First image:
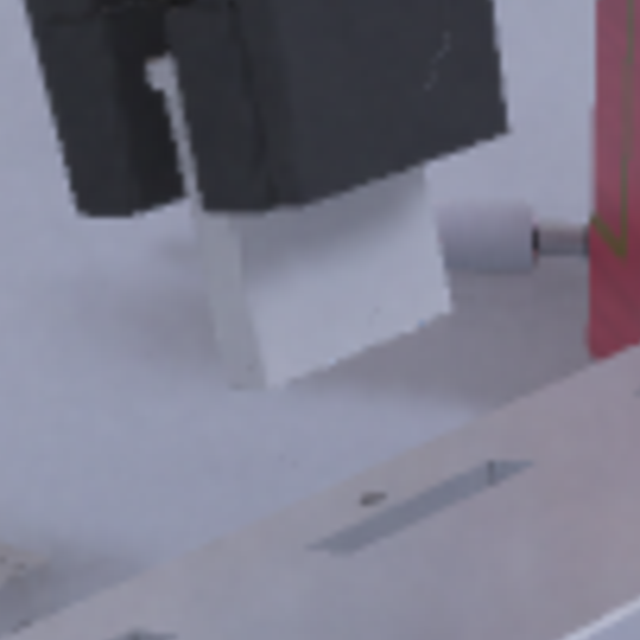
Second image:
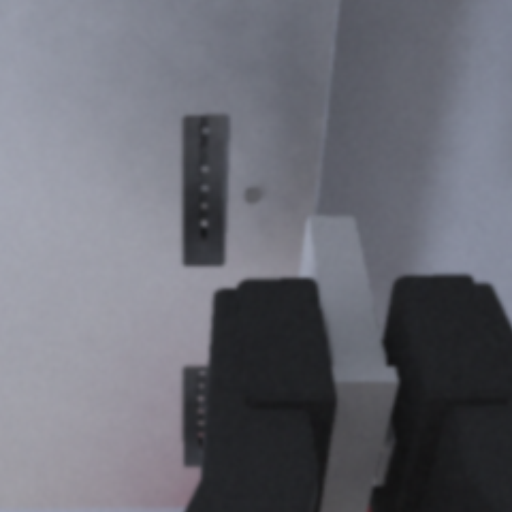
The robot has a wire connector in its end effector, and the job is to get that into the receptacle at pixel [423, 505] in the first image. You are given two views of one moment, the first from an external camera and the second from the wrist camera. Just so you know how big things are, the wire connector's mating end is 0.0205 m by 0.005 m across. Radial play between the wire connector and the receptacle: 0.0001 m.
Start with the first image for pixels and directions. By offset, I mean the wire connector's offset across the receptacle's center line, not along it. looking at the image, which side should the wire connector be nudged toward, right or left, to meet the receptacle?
right
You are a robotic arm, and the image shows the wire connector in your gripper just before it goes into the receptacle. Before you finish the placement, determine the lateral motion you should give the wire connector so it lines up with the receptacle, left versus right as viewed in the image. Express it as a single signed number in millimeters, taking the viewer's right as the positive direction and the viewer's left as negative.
+4 mm
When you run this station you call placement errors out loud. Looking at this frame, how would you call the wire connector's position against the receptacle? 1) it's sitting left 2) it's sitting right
1
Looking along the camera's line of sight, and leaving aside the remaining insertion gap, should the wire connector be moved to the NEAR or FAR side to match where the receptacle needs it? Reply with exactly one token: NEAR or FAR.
NEAR
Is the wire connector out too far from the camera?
Yes
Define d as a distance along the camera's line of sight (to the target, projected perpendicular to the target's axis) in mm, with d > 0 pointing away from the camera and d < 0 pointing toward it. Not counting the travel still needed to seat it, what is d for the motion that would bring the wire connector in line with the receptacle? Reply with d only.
-13
